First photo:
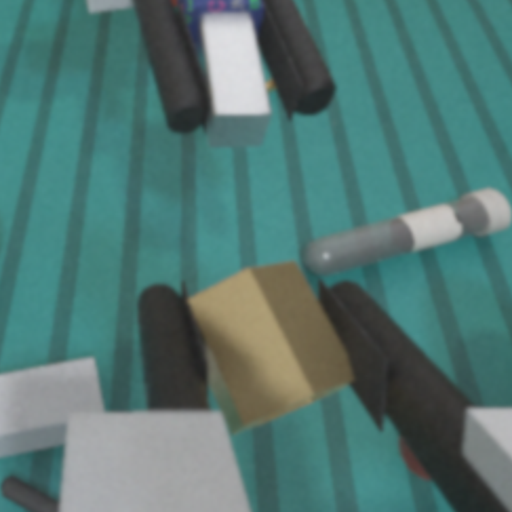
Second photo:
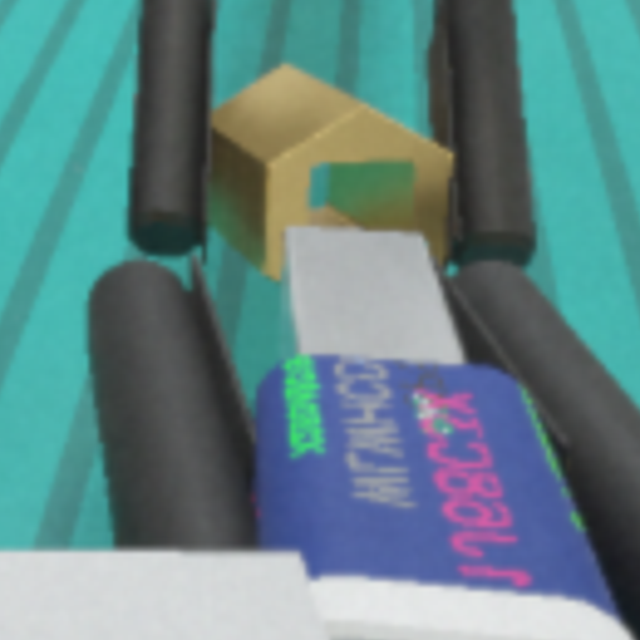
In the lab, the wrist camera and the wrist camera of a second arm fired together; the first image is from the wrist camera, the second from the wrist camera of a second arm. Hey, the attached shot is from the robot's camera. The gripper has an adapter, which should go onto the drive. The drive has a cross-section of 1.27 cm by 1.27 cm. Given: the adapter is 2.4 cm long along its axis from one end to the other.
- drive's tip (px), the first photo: (238, 130)
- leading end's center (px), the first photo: (235, 289)
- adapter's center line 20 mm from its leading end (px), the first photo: (283, 387)
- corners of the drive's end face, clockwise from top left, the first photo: (214, 114), (272, 113), (261, 146), (207, 147)
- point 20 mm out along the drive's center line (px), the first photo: (251, 207)
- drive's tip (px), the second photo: (350, 293)
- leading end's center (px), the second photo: (360, 215)
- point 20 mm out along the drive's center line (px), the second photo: (334, 213)
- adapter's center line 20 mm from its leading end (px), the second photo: (293, 170)
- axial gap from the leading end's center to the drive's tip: 35.6 mm
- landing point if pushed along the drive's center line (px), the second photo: (395, 357)
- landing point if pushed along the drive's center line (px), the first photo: (215, 146)
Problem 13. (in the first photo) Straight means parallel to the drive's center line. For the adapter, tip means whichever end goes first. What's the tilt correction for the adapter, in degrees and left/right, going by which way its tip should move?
18° right
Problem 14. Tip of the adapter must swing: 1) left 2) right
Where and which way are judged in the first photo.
2
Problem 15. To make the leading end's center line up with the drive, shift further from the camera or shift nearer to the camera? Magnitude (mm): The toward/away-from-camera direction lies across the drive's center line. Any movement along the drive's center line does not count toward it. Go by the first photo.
nearer, 5.0 mm
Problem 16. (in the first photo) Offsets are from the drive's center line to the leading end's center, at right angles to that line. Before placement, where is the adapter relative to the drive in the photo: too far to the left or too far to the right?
It's too far to the left.
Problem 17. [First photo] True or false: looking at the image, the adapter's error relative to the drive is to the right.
False
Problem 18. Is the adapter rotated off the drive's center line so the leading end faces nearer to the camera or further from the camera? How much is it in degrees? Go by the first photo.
nearer, 9°
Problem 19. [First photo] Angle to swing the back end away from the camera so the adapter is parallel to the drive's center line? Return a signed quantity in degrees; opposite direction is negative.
-9
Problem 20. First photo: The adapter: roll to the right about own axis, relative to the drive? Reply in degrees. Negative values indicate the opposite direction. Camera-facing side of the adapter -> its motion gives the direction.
0
